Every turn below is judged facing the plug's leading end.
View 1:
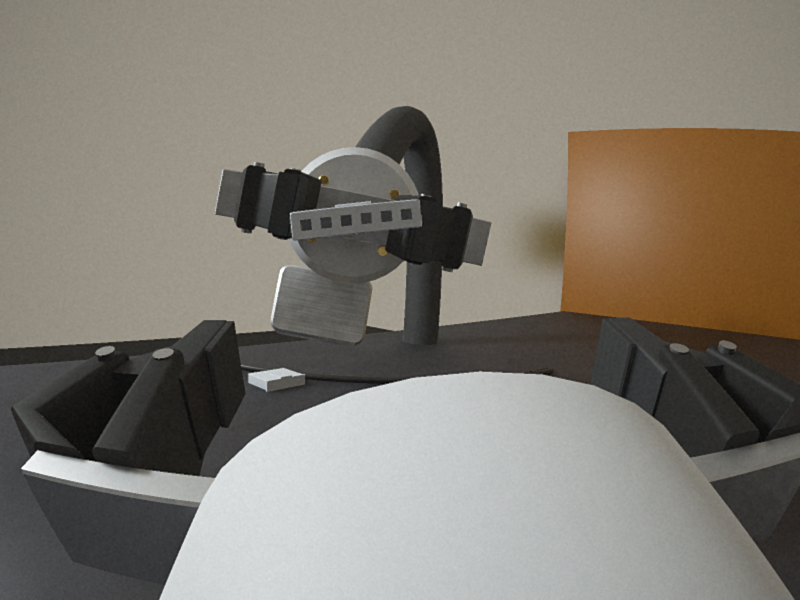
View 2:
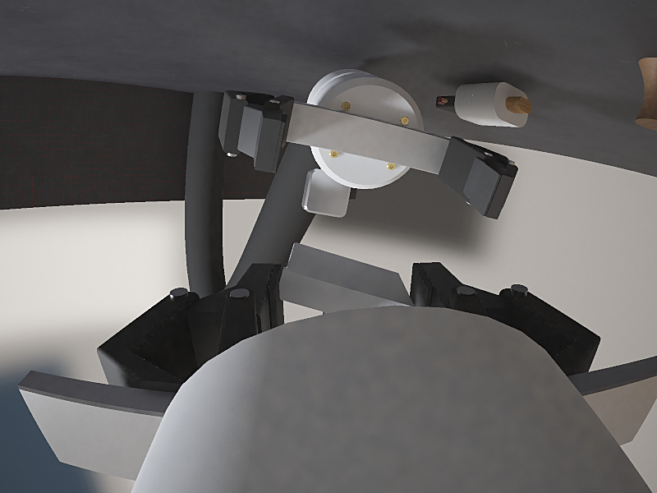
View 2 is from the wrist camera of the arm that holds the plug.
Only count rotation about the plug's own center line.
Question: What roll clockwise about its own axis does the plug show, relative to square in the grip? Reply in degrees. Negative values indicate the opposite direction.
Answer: -17
